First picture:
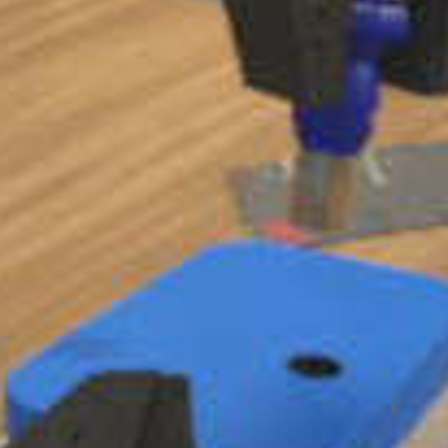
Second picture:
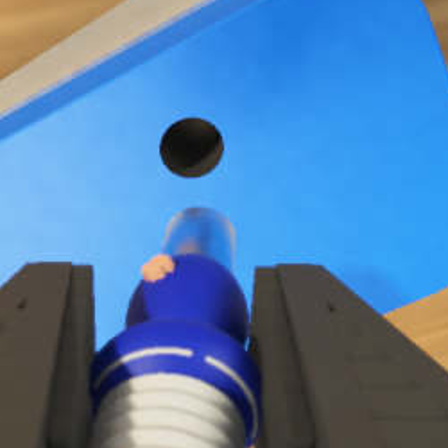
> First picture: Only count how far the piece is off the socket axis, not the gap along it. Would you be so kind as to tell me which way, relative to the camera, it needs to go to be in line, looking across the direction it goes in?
Toward the camera
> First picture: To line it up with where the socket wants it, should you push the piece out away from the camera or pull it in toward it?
Pull in
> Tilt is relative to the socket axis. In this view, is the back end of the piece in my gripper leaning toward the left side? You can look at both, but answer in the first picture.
No
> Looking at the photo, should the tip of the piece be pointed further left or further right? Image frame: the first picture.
It should be pointed further right.
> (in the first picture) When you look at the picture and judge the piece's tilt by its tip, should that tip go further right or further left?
The tip should go further right.
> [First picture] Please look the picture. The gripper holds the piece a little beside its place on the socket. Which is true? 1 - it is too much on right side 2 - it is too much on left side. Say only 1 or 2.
2
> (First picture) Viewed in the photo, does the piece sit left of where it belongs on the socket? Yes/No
Yes
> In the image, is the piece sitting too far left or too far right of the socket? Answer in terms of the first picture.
Left
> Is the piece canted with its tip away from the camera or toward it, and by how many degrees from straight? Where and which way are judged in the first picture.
Tip toward the camera, 5.2°
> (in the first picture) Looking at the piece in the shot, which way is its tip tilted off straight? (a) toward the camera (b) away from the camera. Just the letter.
a
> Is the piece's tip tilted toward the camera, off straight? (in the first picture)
Yes.
